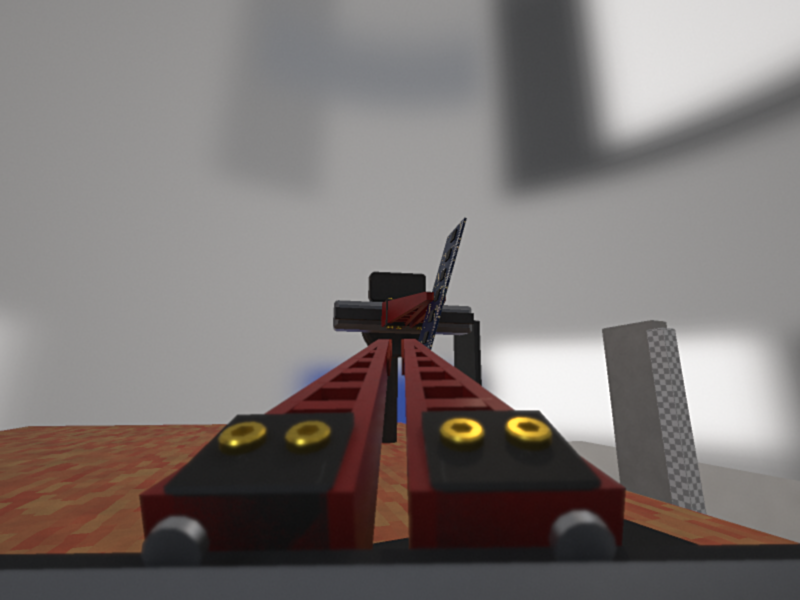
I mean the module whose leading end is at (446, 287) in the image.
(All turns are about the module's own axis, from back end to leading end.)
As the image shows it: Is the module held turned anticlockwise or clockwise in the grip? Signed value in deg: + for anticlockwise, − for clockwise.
-16
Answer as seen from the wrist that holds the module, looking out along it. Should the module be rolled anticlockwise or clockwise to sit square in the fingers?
Clockwise
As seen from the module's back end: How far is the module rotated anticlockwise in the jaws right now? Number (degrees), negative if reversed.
16
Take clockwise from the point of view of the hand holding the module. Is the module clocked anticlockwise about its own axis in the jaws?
Yes
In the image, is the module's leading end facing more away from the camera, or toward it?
Toward
